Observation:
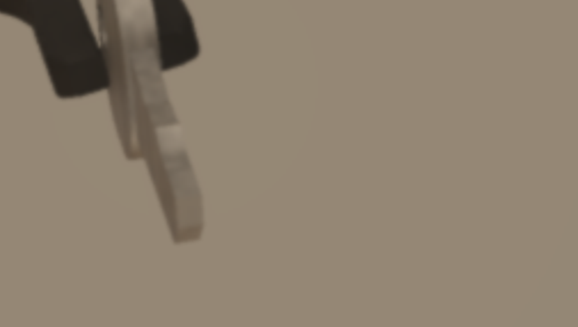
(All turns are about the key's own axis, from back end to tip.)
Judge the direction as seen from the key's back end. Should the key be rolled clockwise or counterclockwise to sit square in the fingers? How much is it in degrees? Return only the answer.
9° clockwise
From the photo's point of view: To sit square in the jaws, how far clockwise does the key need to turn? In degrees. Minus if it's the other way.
-9
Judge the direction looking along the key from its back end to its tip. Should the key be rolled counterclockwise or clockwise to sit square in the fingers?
Clockwise
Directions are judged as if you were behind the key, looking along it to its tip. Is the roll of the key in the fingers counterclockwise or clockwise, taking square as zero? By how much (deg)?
9° counterclockwise
